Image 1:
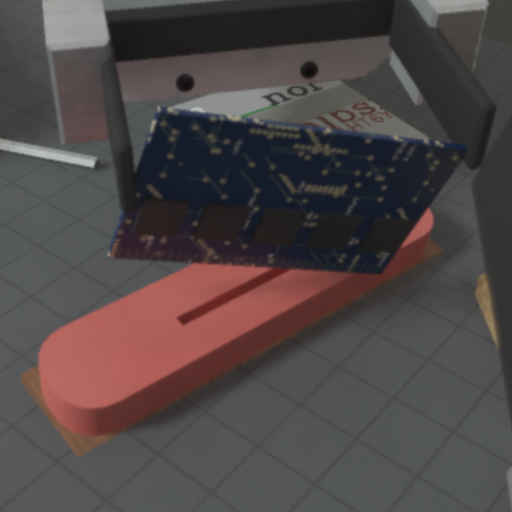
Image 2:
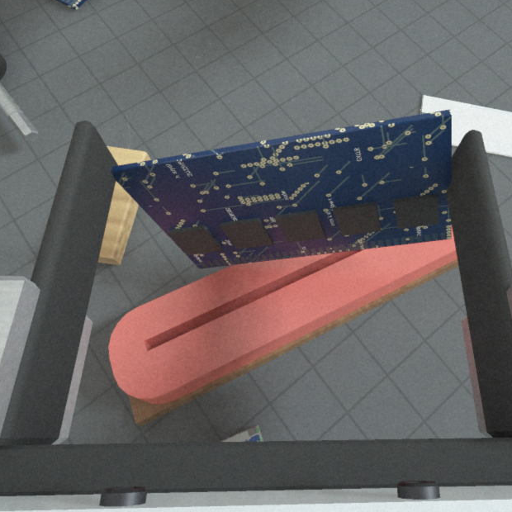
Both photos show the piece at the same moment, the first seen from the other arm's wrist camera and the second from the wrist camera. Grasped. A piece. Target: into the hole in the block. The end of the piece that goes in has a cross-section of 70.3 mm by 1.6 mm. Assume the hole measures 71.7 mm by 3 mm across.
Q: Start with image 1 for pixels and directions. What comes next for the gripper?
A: Tilt the piece's tail end 14° left, pivoting on its leading end. Roll it 25° counterclockwise, as seen from its tail end. Move the piece 11 mm right and 11 mm farther from the camera. Then slide it straight in.
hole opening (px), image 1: (295, 262)
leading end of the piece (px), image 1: (251, 264)
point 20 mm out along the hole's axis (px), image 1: (305, 204)
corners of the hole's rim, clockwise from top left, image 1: (176, 317), (391, 207), (399, 213), (183, 325)
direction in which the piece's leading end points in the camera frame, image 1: [-0.31, 0.64, 0.70]
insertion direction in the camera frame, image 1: [-0.07, 0.72, 0.69]
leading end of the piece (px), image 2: (318, 252)
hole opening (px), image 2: (270, 287)
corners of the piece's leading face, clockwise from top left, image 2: (205, 263), (444, 234), (445, 240), (204, 268)
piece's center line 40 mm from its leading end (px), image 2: (275, 159)
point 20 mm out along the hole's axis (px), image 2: (263, 260)
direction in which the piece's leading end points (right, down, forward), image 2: [0.23, 0.58, 0.78]
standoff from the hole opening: 8 mm
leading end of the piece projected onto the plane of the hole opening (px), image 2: (318, 264)
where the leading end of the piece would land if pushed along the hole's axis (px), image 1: (248, 287)
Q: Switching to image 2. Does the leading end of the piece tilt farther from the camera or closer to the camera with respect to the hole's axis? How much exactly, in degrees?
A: closer, 7°
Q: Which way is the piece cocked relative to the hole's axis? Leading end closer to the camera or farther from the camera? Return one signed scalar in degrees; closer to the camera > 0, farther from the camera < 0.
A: +7
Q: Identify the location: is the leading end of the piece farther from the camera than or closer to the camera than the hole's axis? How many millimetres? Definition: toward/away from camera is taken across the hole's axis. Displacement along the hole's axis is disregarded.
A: farther, 5 mm
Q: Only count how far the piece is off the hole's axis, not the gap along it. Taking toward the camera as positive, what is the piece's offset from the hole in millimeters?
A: -5 mm
